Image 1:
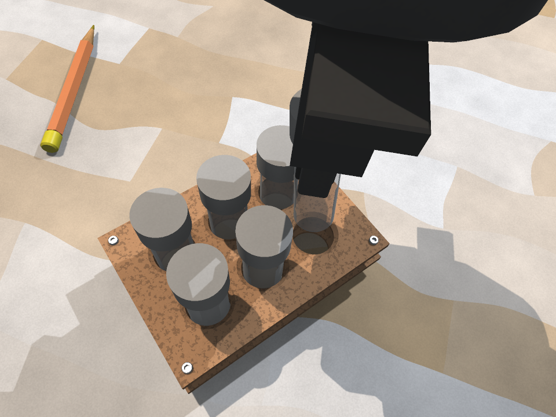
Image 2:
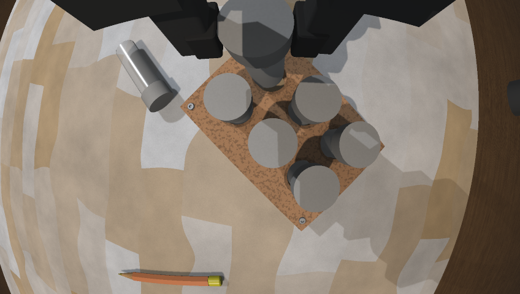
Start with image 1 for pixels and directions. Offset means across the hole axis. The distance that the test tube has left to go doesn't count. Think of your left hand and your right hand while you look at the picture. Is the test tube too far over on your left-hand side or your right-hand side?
It's too far over on the left-hand side.
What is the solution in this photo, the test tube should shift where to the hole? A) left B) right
B
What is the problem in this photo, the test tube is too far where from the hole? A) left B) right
A
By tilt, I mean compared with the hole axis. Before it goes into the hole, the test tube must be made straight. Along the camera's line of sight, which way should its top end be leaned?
Toward the camera
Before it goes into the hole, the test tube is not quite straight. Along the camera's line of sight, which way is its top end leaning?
Away from the camera
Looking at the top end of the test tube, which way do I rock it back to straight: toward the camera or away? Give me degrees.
Toward the camera, 4°
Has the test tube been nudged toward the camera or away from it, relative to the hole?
Away from it
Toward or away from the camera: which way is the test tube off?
Away from the camera
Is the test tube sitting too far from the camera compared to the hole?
Yes
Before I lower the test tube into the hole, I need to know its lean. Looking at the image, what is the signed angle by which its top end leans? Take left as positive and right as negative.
5°
